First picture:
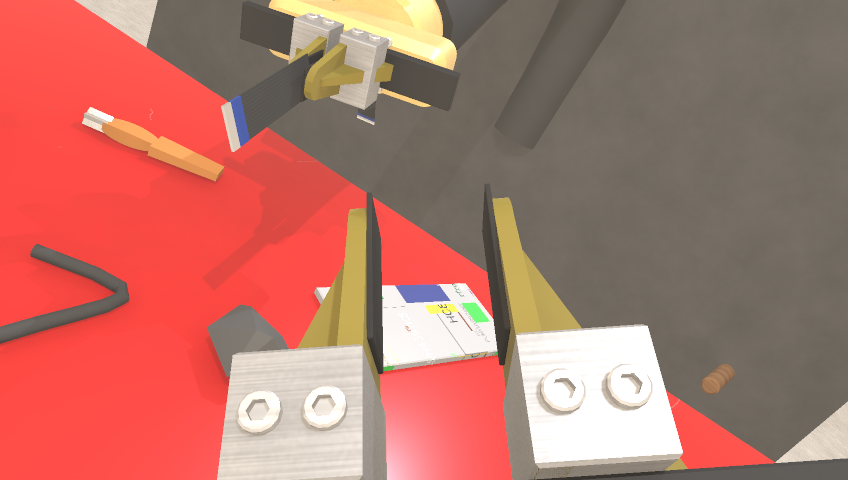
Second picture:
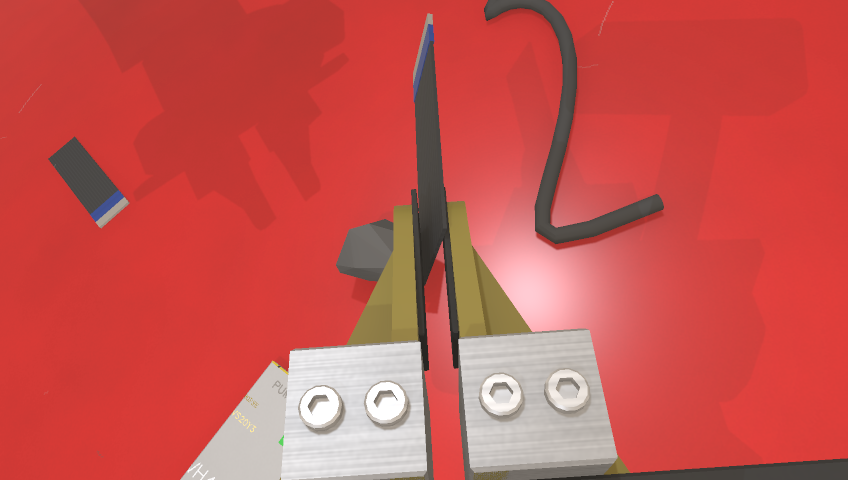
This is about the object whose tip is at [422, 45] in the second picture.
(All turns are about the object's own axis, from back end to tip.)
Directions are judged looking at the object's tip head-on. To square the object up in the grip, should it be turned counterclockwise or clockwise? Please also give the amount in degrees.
Clockwise, 15.2 degrees
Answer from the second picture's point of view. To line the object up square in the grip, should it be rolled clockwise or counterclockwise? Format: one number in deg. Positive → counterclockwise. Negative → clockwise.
15.2
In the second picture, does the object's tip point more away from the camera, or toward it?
Away
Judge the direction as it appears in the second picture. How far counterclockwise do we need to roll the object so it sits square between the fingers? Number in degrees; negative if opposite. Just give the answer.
15.2
